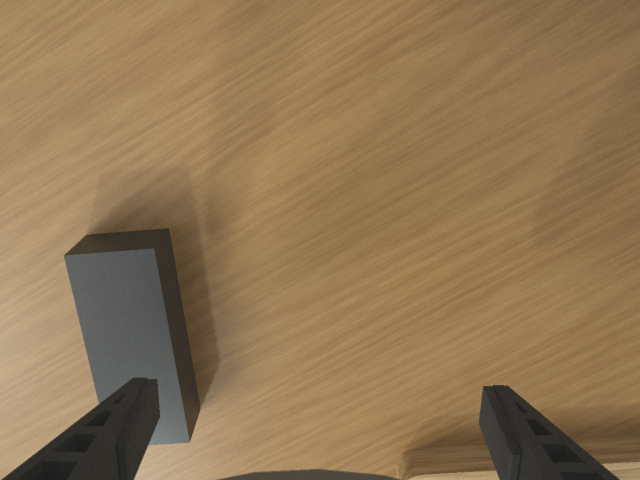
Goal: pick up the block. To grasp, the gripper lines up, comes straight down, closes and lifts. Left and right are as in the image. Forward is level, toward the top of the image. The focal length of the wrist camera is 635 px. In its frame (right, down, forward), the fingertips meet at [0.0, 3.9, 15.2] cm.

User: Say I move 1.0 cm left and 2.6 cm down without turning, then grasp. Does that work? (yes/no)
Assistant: no
